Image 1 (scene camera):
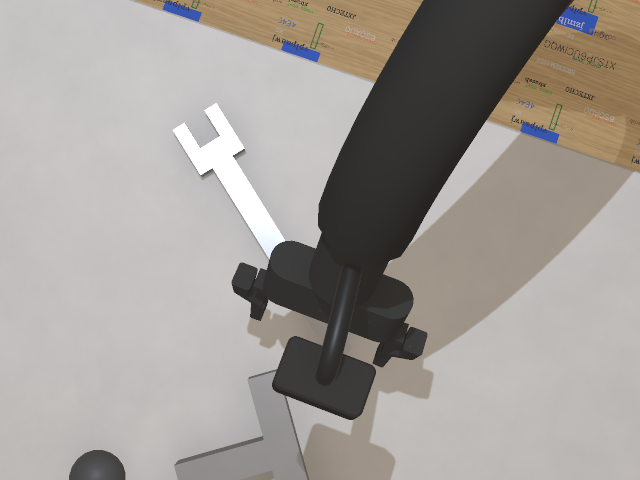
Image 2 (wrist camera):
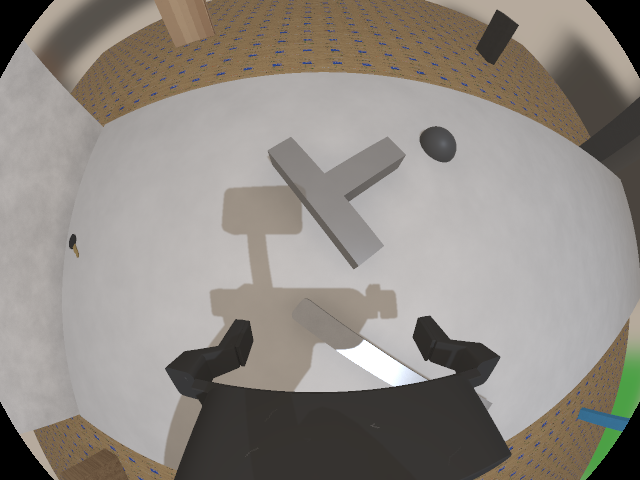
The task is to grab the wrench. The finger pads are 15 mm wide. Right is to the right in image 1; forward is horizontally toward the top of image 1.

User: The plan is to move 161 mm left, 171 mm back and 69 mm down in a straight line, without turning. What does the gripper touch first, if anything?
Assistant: The T-shaped steel part
